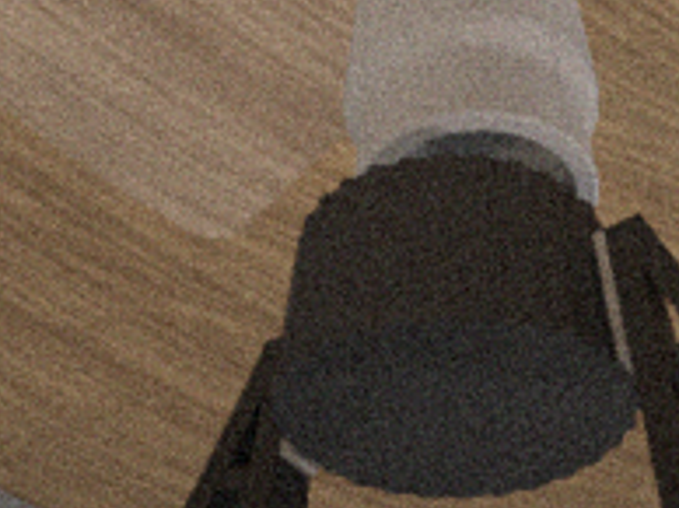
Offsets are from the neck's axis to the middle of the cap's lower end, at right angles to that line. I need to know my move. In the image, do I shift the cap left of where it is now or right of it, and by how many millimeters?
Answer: Right of it, 3.1 mm
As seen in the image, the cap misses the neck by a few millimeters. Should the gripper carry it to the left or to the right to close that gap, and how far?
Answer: To the right, 3.1 mm
